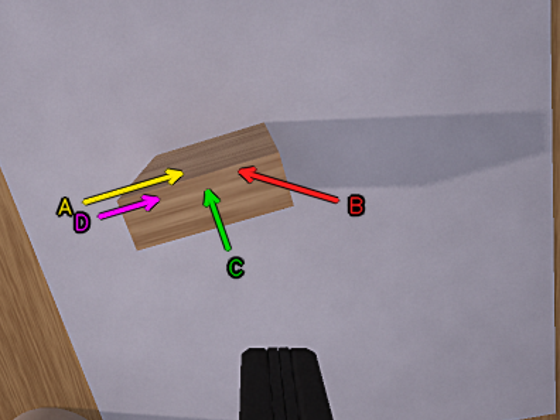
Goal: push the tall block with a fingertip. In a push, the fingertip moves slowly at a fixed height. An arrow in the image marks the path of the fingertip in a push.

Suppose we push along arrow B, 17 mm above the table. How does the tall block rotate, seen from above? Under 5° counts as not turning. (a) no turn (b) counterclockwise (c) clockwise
b
